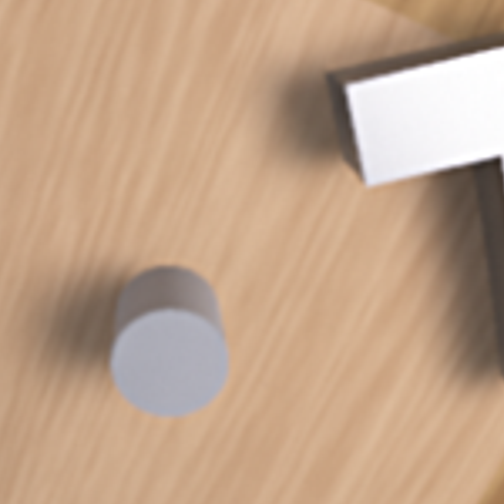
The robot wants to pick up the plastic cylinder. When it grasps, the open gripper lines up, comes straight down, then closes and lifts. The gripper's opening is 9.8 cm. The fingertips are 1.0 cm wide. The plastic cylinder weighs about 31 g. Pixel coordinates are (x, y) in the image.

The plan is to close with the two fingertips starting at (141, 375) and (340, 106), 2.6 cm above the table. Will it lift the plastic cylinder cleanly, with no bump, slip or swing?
No
